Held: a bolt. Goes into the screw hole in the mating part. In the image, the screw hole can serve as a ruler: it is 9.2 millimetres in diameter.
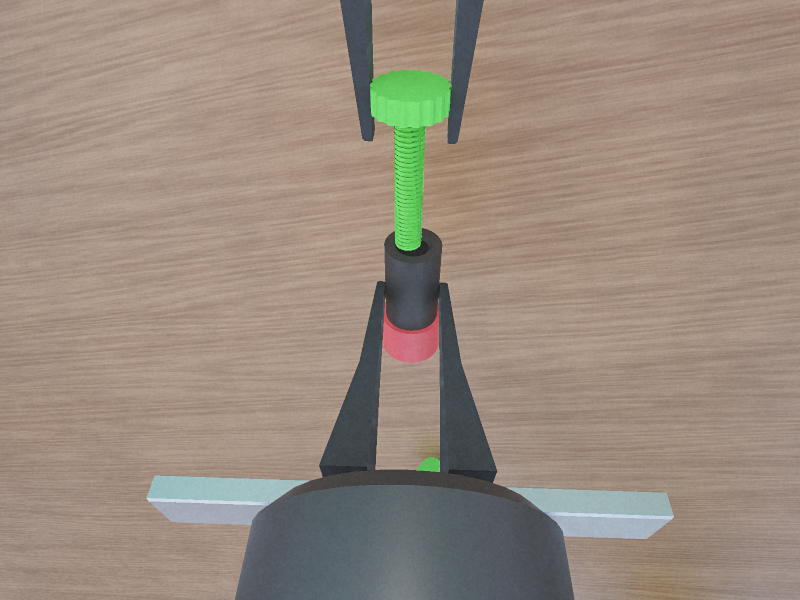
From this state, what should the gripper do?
Move the bolt 1.6 mm to the right and 0.9 mm further from the camera. Then slide it straight in.
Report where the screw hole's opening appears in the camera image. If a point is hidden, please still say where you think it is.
(413, 244)
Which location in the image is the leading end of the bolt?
(408, 243)
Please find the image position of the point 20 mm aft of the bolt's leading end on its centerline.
(408, 184)
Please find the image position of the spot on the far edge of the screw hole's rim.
(413, 235)
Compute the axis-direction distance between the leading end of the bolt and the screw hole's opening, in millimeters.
1.2
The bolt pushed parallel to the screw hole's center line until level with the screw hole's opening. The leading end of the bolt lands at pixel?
(408, 246)
